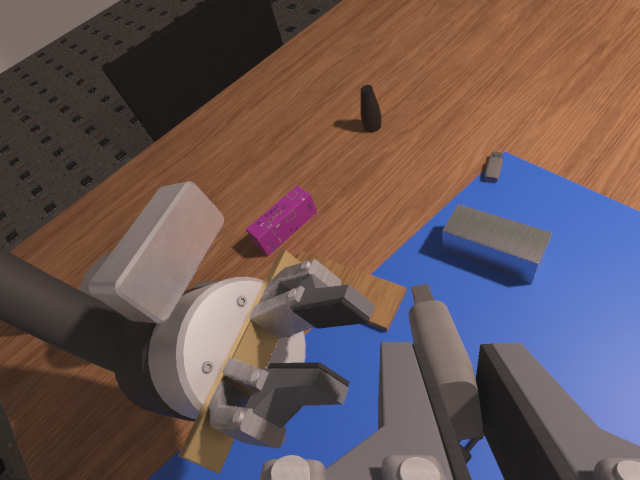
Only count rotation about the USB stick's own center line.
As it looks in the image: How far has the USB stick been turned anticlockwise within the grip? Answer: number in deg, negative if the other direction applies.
13
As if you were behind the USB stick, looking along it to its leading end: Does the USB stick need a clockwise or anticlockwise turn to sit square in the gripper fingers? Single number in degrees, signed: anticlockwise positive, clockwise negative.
-13
